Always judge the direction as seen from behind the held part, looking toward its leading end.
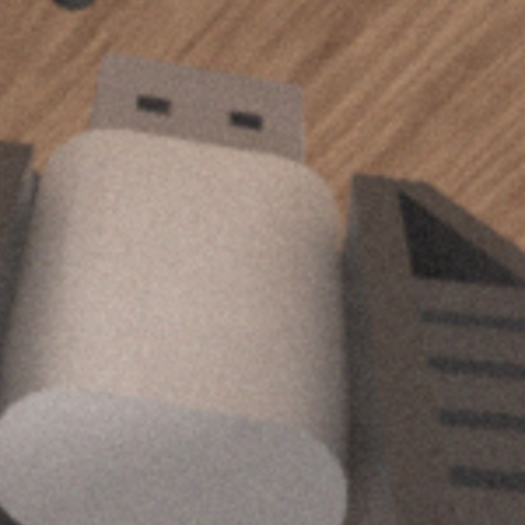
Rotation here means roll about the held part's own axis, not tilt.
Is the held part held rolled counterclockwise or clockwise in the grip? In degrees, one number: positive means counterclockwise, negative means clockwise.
-5
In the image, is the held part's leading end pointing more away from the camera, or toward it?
Away
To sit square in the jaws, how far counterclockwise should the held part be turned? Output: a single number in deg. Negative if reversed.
+5
